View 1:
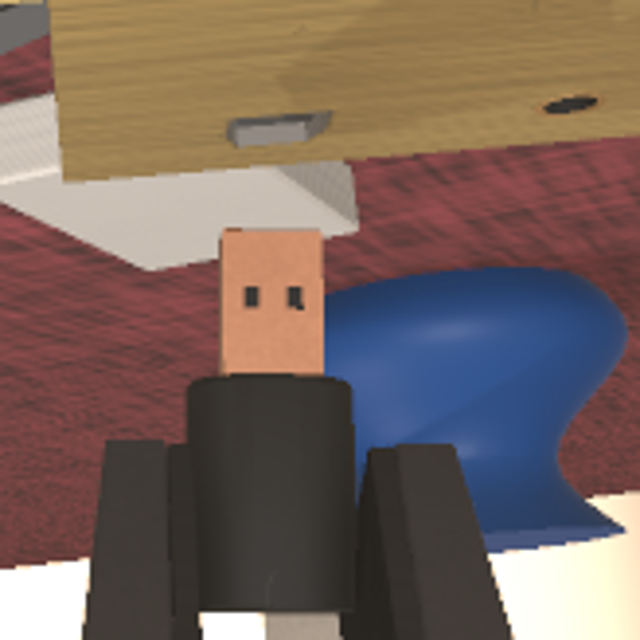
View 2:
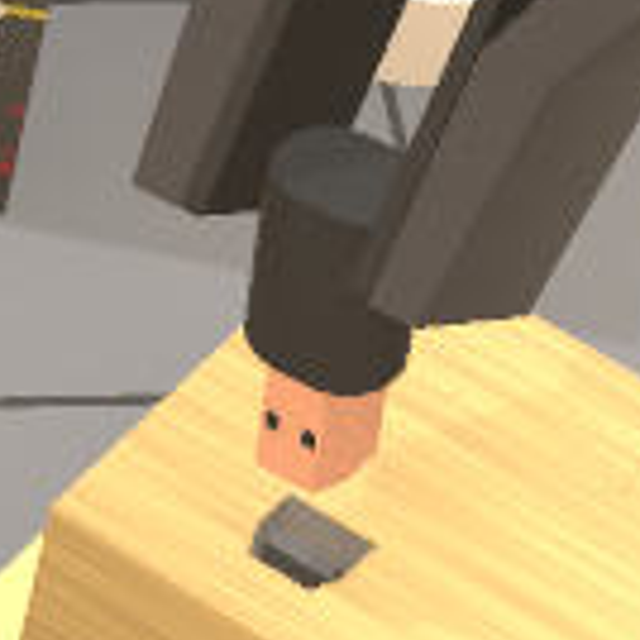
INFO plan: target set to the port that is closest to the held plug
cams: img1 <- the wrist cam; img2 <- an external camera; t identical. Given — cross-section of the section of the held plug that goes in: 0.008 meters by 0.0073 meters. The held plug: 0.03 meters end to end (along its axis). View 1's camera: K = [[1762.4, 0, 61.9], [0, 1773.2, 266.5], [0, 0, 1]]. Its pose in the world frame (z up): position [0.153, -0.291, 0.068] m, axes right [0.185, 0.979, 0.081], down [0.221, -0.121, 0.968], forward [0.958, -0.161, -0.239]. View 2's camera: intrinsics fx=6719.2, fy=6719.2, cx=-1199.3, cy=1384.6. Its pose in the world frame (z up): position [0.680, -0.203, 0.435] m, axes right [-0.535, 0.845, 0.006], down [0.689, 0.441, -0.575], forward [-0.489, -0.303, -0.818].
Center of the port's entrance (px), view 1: (276, 129)
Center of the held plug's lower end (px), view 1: (267, 239)
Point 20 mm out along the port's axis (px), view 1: (303, 364)
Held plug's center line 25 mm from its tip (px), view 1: (270, 546)
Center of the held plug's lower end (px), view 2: (309, 457)
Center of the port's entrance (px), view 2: (305, 545)
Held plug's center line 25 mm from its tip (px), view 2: (343, 223)
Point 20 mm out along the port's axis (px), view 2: (353, 376)
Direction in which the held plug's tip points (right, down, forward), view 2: [0.07, 0.62, 0.78]
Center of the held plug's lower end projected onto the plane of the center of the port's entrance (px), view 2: (287, 535)
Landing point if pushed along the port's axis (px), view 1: (255, 131)
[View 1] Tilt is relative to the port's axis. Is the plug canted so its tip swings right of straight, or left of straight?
Right
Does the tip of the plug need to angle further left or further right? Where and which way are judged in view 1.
Further left
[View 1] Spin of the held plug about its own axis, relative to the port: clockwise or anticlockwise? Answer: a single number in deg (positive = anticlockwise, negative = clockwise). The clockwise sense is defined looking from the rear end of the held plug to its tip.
-1
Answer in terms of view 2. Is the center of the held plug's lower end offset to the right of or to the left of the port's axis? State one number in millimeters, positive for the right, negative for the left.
-2
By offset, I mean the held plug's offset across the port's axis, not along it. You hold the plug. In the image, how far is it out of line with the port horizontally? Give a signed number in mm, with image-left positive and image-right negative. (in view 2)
+2 mm
